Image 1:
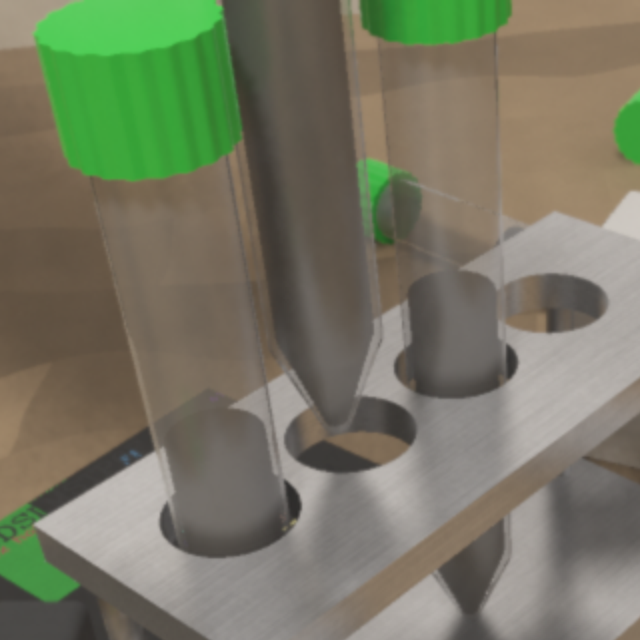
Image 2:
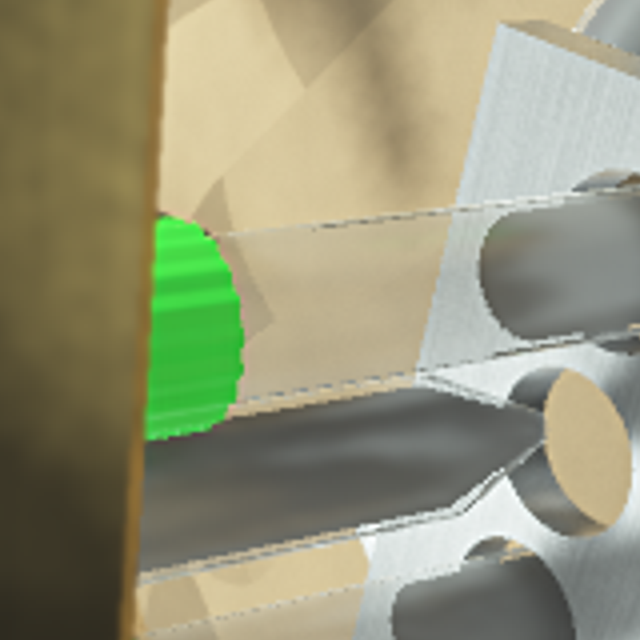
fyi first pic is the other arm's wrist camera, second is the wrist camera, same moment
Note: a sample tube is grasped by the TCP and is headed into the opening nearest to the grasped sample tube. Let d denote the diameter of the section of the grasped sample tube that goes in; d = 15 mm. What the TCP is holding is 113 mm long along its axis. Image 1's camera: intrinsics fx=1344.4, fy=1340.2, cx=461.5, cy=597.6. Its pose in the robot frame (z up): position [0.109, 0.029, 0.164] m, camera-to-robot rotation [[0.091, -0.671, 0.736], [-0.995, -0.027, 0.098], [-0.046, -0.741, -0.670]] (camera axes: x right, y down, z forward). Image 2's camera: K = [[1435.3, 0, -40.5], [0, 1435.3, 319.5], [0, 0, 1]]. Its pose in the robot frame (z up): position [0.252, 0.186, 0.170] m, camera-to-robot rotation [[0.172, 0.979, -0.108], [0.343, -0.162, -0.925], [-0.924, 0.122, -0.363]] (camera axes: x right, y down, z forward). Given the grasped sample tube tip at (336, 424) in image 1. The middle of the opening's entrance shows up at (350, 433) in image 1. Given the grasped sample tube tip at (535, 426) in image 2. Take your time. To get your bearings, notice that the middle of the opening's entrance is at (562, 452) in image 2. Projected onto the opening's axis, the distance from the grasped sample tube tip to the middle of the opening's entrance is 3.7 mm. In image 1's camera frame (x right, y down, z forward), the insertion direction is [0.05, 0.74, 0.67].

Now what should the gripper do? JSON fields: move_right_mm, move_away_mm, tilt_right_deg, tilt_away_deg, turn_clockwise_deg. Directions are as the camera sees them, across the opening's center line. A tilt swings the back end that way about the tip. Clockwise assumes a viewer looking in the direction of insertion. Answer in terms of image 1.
{"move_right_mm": 1.7, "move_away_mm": 2.9, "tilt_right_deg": 0, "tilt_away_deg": 0, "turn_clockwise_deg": 0}
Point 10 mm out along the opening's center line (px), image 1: (342, 372)
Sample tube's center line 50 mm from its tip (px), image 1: (287, 52)
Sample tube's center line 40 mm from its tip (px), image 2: (209, 489)
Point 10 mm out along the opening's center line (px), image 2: (488, 466)
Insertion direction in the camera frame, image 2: [0.92, -0.12, 0.36]
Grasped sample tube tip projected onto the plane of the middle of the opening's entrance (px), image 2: (562, 421)
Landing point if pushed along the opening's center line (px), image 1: (339, 446)
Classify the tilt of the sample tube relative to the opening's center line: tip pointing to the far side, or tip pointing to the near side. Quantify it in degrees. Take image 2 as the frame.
0°
